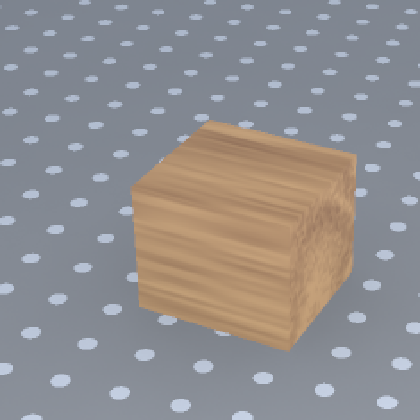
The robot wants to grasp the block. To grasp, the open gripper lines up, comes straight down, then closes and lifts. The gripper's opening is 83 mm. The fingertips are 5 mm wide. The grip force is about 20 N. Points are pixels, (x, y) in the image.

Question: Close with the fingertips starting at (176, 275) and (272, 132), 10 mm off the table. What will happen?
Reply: A finger hits the block on the way in.
